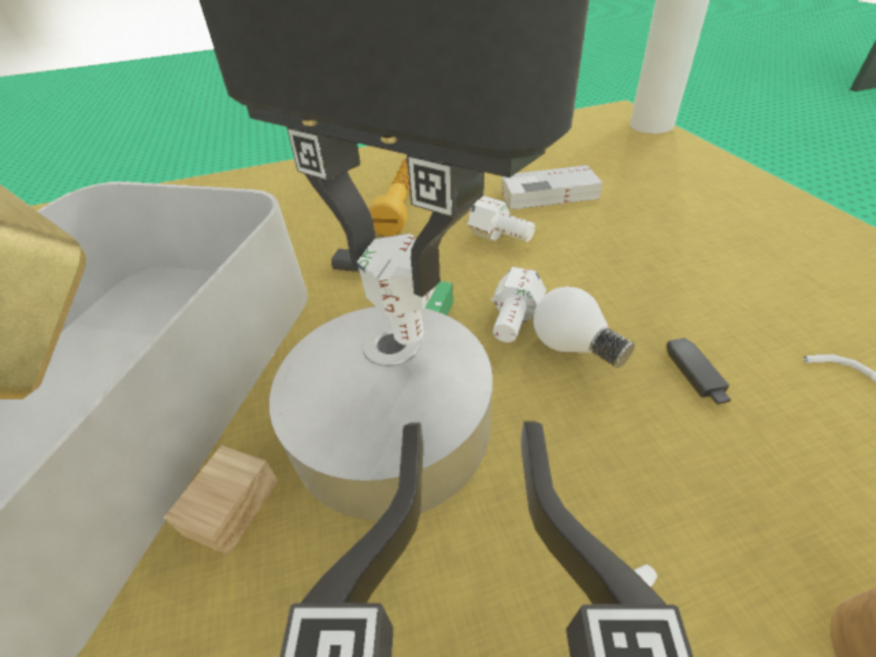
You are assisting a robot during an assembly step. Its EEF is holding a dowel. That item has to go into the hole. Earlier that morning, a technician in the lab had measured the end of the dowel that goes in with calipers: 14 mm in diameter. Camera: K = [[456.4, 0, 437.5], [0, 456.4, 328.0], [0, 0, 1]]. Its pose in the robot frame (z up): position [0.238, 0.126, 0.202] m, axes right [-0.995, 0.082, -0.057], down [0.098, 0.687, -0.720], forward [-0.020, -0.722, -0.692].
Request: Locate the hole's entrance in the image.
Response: (391, 342)
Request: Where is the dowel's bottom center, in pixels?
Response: (408, 333)
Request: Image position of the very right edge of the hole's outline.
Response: (405, 339)
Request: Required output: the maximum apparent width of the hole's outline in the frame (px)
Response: 29
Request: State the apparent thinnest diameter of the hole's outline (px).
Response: 20
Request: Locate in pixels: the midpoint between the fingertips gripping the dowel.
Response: (395, 278)
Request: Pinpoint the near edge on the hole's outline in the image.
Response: (392, 352)
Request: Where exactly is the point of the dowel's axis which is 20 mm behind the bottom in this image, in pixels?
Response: (403, 303)
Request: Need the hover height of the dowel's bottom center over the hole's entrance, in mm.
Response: 12.0
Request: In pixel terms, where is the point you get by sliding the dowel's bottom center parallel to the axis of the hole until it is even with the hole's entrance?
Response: (411, 350)
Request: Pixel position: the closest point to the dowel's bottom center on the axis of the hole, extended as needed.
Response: (388, 324)
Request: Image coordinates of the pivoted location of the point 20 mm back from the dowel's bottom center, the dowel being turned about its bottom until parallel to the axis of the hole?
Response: (404, 301)
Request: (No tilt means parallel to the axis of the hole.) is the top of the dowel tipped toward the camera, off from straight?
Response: yes
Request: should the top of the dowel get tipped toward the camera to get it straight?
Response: no
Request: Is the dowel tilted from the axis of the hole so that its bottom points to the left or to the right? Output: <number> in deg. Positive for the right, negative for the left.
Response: 1
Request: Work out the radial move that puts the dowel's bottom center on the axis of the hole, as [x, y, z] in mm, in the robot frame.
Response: [9.9, -7.2, 0.0]
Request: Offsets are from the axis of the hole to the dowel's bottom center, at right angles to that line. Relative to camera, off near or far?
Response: Near
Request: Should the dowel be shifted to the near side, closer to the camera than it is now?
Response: No
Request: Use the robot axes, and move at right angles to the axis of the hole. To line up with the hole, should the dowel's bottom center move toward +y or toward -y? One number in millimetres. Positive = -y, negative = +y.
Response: 7.2
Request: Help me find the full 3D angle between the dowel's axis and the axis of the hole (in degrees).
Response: 4
